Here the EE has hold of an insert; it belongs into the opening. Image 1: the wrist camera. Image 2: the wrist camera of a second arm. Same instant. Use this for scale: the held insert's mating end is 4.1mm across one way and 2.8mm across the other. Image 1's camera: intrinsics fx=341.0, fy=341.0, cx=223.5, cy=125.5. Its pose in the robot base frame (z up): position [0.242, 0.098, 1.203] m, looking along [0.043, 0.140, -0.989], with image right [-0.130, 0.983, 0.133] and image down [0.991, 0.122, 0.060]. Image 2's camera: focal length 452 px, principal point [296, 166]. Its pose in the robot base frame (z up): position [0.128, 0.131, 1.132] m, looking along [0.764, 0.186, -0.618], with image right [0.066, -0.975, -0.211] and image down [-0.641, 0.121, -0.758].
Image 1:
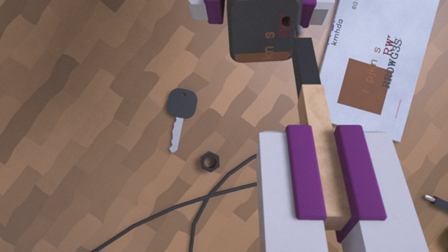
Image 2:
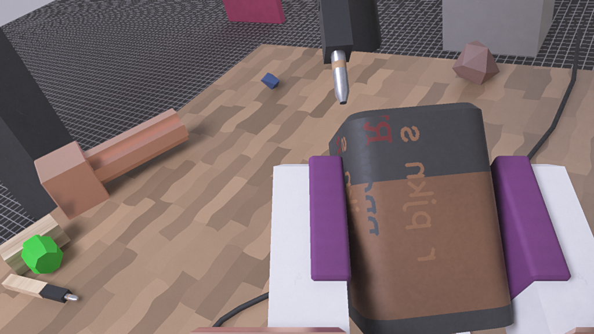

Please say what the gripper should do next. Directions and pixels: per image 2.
Swing the insert's rear end 5° closer to the camera, pivoting on its tip. Turn it 3° counterclockwise, as seen from its rear end. Shift the insert 3.6 mm right and 1.0 mm farther from the camera. Then guide it straight in.

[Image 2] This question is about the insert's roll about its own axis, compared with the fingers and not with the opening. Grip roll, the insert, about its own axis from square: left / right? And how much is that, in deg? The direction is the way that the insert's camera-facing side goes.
0°
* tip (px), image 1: [297, 26]
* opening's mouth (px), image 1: [285, 21]
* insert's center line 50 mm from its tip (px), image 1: [318, 143]
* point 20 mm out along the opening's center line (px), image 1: [293, 55]
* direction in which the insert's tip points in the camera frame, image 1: [0.01, -0.81, 0.59]
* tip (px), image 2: [343, 103]
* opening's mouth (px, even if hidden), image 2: [363, 121]
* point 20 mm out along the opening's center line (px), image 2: [352, 28]
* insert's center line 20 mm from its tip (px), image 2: [333, 14]
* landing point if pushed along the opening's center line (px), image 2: [345, 122]
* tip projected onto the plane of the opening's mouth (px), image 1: [296, 20]

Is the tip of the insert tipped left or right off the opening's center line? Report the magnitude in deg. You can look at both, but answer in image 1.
right, 3°

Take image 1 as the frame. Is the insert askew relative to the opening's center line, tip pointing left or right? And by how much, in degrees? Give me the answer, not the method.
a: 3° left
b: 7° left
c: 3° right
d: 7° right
c
